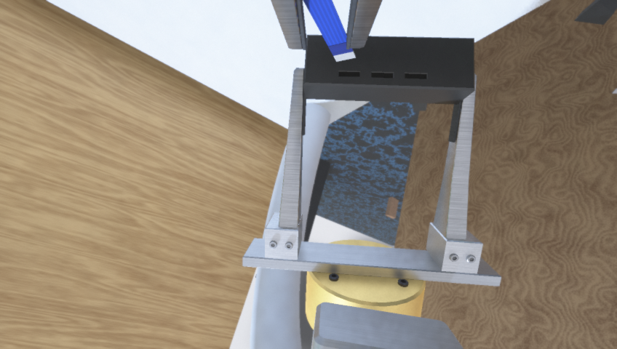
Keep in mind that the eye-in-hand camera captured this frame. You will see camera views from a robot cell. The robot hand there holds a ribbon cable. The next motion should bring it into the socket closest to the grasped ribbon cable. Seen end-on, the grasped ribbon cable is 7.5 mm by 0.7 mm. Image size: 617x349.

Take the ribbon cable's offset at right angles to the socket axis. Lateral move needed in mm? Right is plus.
2.3 mm
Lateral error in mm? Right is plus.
-2.3 mm
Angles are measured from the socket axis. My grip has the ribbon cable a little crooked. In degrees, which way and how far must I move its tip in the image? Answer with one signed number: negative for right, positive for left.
20°
